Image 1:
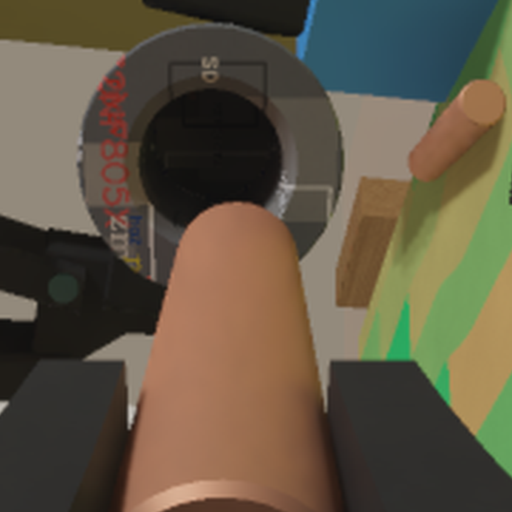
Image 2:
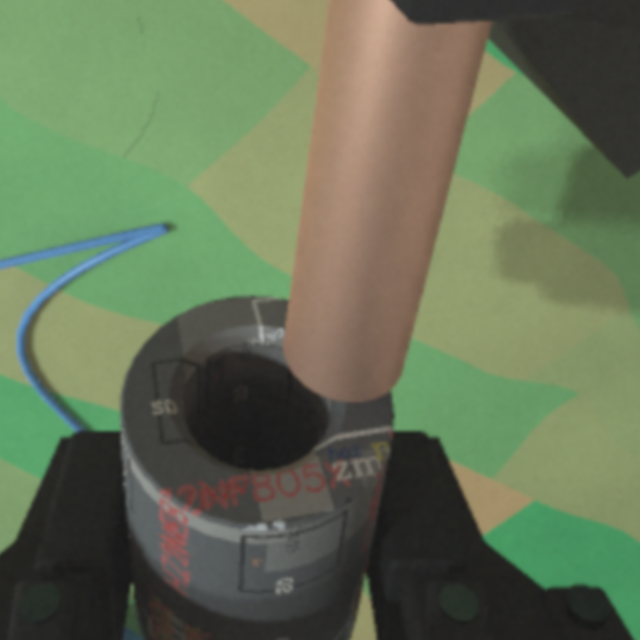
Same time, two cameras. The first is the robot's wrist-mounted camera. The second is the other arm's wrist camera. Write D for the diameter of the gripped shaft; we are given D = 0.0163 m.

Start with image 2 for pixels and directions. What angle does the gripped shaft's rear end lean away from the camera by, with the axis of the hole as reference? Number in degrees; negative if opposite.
-0.4
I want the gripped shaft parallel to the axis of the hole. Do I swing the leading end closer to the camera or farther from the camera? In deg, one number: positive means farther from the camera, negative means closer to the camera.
-0.4
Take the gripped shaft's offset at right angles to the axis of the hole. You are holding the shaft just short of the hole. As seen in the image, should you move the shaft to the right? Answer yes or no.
No
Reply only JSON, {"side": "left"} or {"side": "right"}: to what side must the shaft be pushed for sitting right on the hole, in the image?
{"side": "left"}
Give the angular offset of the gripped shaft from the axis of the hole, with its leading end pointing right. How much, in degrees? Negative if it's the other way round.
-2.2
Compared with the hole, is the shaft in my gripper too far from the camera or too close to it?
It's too far from the camera.
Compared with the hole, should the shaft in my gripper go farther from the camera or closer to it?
It should go closer to the camera.
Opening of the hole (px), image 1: (210, 166)
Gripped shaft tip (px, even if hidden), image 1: (237, 261)
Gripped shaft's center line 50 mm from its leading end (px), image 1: (231, 409)
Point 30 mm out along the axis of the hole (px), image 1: (206, 205)
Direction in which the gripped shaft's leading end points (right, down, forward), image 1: [0.02, -0.39, 0.92]
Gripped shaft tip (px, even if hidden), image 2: (342, 353)
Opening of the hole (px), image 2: (257, 392)
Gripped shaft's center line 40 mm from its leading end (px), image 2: (391, 101)
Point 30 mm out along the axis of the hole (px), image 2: (268, 208)
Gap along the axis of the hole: 0.7 mm
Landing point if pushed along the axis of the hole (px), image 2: (342, 357)
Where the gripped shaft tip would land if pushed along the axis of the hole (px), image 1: (237, 260)
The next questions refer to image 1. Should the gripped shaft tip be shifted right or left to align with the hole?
Left
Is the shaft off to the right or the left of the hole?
It's off to the right.
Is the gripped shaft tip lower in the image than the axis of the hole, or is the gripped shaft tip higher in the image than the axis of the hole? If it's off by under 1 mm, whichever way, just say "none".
Lower
